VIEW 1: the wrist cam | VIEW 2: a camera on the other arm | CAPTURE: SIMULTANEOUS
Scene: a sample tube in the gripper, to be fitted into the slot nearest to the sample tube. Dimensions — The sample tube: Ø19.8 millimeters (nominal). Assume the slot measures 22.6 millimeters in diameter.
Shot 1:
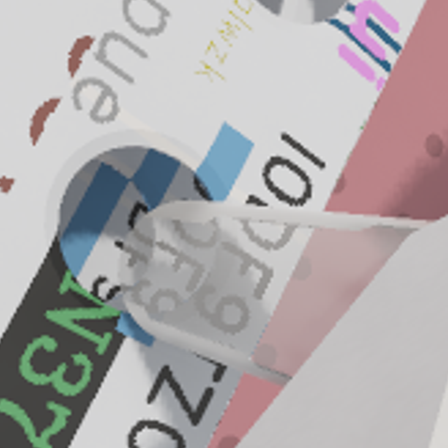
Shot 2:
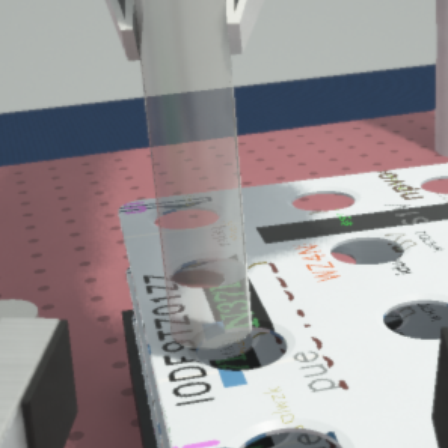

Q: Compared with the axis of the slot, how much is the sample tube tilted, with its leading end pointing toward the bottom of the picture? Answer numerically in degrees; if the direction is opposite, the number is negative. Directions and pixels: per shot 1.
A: -4

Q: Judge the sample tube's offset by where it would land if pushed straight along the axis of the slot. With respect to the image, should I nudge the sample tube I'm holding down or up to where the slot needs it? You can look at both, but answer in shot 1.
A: up

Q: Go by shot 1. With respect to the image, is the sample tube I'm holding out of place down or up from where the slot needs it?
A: down

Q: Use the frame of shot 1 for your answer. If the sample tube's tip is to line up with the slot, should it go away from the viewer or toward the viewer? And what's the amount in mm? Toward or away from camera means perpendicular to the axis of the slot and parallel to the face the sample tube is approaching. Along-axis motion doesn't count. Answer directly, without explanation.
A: toward, 4.6 mm

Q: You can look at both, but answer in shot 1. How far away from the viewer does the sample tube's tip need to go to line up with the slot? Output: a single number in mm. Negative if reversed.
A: -4.6

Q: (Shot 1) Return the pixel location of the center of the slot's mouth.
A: (147, 231)

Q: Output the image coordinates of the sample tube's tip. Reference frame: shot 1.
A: (188, 273)

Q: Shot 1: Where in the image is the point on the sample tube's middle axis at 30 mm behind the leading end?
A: (290, 297)

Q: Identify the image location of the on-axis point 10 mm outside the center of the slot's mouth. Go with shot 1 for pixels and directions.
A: (178, 230)

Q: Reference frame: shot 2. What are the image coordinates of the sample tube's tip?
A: (212, 334)

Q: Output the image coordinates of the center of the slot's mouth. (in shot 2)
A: (241, 344)

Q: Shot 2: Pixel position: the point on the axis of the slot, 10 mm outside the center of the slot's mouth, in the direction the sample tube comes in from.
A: (238, 307)

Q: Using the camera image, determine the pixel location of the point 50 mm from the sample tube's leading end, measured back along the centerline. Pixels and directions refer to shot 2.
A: (192, 131)

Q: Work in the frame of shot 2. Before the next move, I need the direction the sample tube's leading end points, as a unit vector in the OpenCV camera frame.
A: [0.05, 0.93, 0.35]

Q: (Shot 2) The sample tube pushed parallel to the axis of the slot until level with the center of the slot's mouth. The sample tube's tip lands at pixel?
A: (212, 343)

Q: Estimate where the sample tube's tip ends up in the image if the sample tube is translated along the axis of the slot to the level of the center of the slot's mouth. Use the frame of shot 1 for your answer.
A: (180, 272)

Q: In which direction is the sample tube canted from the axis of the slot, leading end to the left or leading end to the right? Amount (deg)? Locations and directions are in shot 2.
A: 0°

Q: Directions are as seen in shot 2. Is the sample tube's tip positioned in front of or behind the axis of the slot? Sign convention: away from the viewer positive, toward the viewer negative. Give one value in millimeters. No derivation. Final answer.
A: 1.6

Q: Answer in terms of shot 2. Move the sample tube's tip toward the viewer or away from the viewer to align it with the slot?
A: toward
